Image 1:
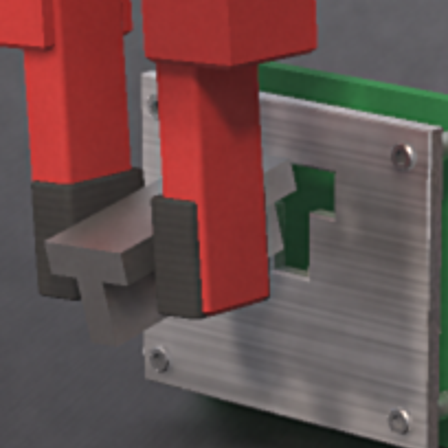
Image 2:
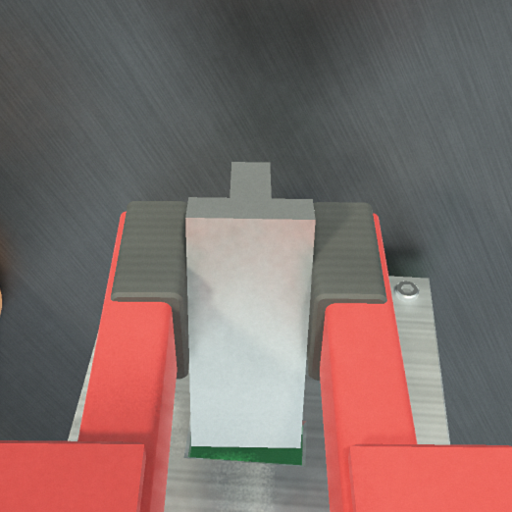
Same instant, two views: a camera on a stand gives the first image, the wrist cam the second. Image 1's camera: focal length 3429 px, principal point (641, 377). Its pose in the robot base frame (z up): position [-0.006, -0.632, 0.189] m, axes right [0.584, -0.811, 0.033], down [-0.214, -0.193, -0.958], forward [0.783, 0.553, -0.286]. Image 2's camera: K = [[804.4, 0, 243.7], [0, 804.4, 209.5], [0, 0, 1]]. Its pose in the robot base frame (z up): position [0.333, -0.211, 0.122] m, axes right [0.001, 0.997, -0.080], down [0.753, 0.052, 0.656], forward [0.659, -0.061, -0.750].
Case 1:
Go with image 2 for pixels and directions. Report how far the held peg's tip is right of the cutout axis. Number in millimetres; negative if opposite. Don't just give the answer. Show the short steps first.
Tip at (246, 408), cutout at (249, 410)
Gap along the axis ≈ 8.0 mm
Pushed straight in, it lands at (246, 433)
Its miss has a component of 2.7 px left
Scale that way ≈ 5.24 px/mm
Offset = 2.7 / 5.24 = 0.5 mm
So: -0.5
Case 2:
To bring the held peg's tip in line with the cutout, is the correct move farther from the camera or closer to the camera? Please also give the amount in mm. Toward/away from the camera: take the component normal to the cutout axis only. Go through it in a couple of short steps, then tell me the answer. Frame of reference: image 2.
Image 2: tip at (246, 408), cutout at (249, 410)
Image 1: tip at (261, 200), cutout at (289, 219)
Let g be the gap along the axis, d the offset away from image 2's camera, and s the offset to the right in image 2
s ≈ -0.5 mm
In image 2 it looks 0.4 mm out along the axis: 0.57 g + 0.82 d = 0.4
In image 1 it looks -4.7 mm across the axis (down is positive): 0.96 d - 0.29 s = -4.7
Solving: g = 8.0 mm, d = -5.0 mm
So: Farther, 5.0 mm
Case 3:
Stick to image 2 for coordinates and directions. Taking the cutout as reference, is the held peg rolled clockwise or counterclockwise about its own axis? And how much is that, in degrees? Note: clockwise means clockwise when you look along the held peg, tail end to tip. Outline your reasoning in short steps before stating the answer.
Across its tip, its midline runs from (194, 407) to (297, 409)
Matched to the cutout, that would run from (195, 405) to (297, 412)
So it's rolled about 4° counterclockwise
So: Counterclockwise, 4°
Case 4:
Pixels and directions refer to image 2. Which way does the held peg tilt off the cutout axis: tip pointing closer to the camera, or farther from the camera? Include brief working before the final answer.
If it were straight, the held peg would be seen about 35° from end-on
It's seen about 47° from end-on
Its tail end leans 47 - 35 = 12° farther from the camera, so its tip points closer to the camera
So: Closer
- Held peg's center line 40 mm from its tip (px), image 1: (113, 284)
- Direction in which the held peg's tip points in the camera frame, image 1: [0.58, -0.41, 0.71]
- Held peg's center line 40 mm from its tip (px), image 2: (250, 218)
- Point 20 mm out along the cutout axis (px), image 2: (249, 344)
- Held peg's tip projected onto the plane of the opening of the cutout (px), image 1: (290, 193)
